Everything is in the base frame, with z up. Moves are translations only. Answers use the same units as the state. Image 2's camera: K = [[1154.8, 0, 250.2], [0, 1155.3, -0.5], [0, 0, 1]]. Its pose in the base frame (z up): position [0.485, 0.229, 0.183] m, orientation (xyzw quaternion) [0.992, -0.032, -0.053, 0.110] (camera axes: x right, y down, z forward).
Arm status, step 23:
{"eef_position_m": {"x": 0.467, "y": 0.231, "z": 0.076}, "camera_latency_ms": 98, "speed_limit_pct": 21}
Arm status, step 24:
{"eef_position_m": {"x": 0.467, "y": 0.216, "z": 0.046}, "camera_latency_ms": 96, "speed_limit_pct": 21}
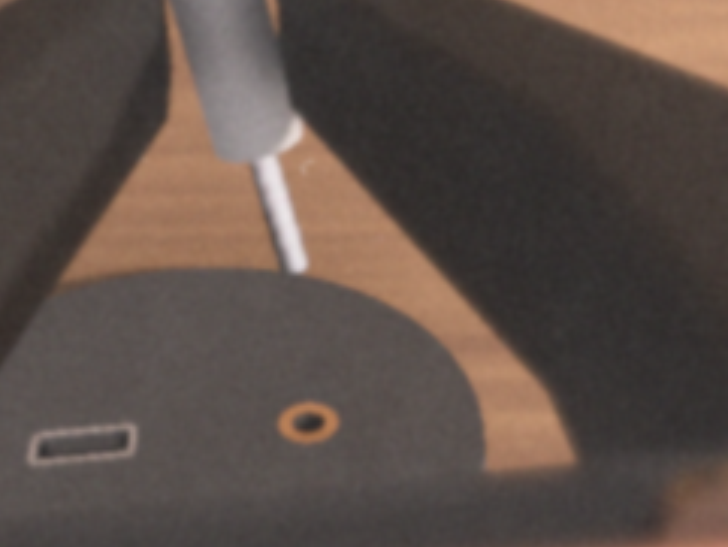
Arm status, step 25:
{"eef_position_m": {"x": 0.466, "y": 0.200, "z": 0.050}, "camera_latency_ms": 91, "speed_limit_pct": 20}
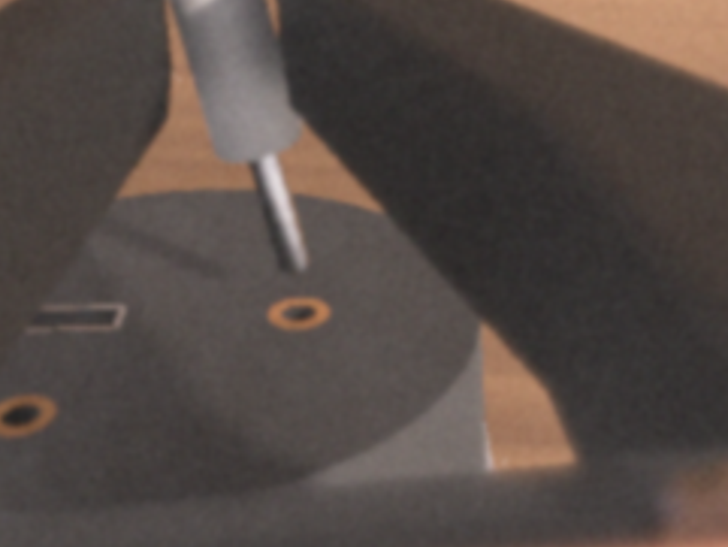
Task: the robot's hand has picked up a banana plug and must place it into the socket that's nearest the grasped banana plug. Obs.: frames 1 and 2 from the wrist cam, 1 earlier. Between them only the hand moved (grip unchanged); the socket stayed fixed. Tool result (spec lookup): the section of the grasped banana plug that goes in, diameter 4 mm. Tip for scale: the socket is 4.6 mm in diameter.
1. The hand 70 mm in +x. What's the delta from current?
{"x": 0.070, "y": 0.000, "z": 0.000}

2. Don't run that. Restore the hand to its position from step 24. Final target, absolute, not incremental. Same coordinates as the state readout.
{"x": 0.467, "y": 0.216, "z": 0.046}
